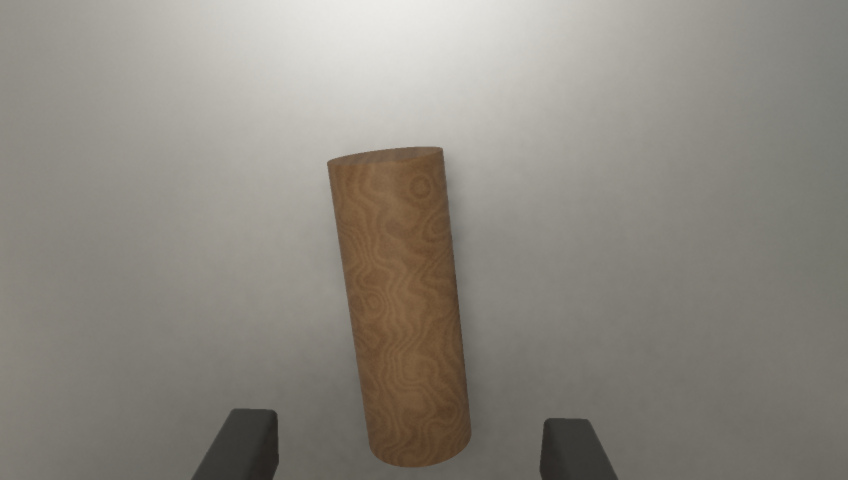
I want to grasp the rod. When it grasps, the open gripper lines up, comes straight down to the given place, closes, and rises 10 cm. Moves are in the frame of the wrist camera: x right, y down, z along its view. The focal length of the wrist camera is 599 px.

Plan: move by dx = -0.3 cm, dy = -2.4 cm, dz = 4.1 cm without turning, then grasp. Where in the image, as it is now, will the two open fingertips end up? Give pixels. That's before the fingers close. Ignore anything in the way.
(300, 317) and (506, 324)

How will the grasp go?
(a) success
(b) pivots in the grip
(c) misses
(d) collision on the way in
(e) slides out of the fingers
e
